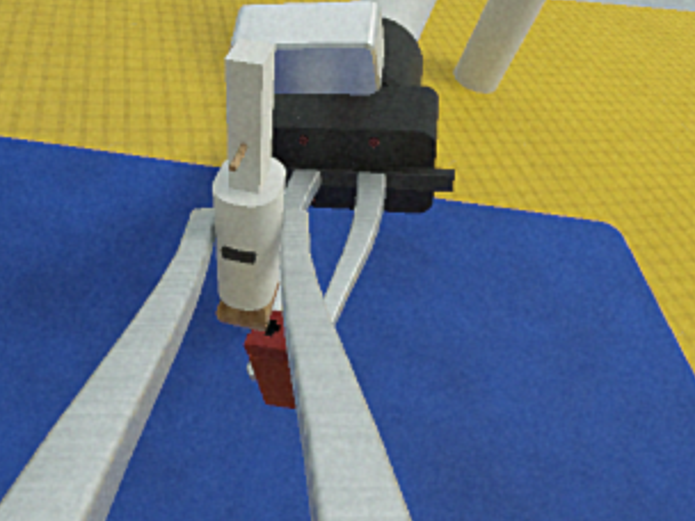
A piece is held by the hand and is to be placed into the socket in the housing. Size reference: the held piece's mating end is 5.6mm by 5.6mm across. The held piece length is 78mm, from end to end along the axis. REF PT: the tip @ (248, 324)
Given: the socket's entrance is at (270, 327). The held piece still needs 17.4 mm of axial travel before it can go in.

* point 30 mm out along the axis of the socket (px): (252, 263)
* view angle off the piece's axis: 35 degrees
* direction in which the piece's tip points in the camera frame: [-0.07, 0.75, 0.66]
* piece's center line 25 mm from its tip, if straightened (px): (228, 264)
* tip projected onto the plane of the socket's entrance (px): (260, 359)
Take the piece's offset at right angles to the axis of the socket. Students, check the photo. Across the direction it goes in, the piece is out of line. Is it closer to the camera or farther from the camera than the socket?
Closer
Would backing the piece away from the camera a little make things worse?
No
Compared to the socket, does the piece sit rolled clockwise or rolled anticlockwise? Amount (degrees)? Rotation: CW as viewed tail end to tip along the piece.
Can't tell exactly from this view: probably between 24 degrees clockwise and 11 degrees anticlockwise. I'd look again from closer, or from another side.
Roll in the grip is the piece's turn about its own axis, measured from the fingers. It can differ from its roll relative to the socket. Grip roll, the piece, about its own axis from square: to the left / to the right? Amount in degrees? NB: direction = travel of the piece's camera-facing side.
Hard to tell from this view: somewhere between 41 degrees left and 7 degrees left. I'd look again from closer, or from another side.
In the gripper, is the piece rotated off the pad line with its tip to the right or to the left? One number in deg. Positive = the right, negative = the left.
-3
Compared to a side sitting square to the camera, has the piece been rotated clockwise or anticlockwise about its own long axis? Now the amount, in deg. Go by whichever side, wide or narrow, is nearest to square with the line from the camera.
Hard to tell from this view: probably between 26 degrees clockwise and 9 degrees anticlockwise. A closer look or another angle would help.
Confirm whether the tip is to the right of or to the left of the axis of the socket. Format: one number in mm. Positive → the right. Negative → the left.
-5.6
